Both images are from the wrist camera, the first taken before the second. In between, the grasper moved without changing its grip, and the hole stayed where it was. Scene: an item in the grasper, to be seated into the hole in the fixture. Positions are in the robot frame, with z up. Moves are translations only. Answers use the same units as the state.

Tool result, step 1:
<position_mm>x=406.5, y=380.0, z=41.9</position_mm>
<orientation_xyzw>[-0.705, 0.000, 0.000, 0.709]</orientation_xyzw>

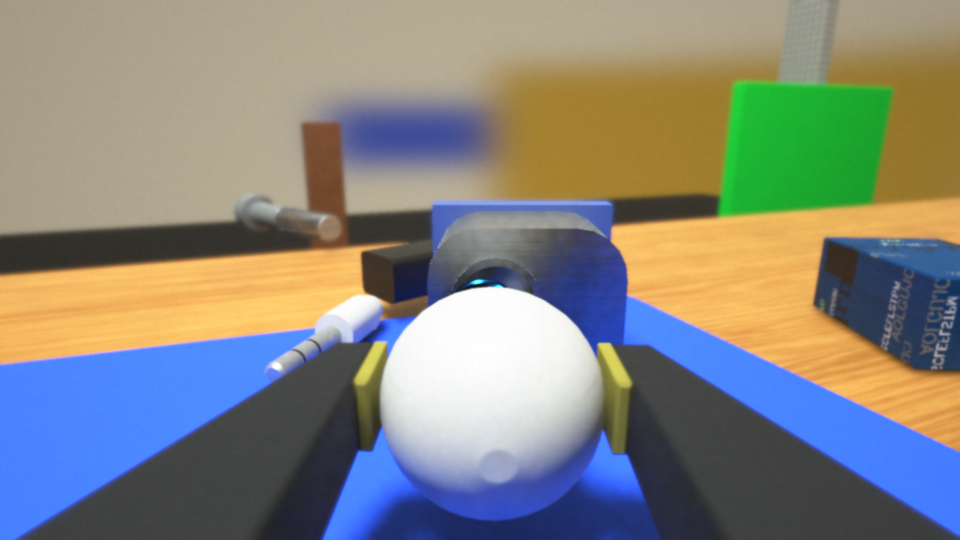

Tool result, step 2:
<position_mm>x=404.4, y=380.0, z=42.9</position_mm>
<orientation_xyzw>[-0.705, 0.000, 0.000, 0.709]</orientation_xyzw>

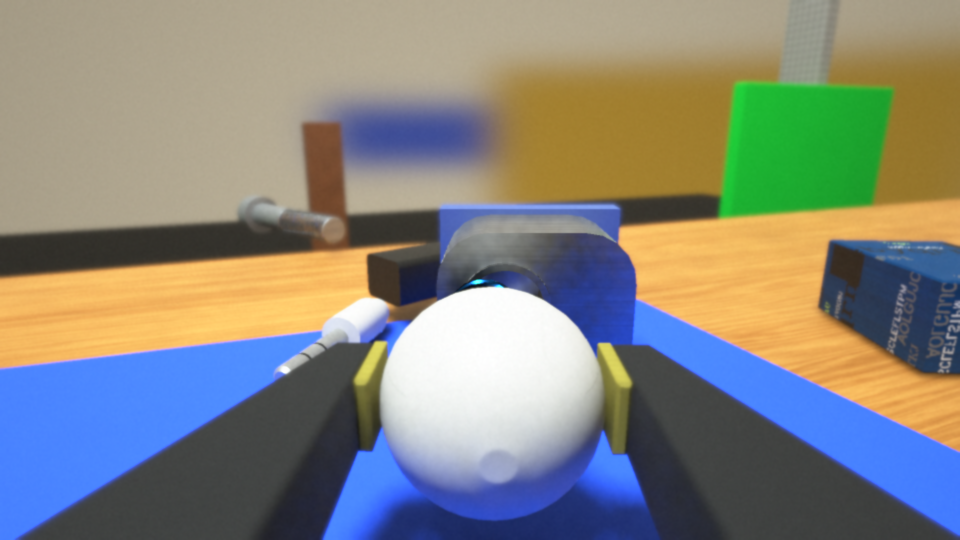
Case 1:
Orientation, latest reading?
[-0.705, 0.000, 0.000, 0.709]

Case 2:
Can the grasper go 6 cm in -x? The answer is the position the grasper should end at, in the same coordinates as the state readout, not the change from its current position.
x=344.4, y=380.0, z=42.9
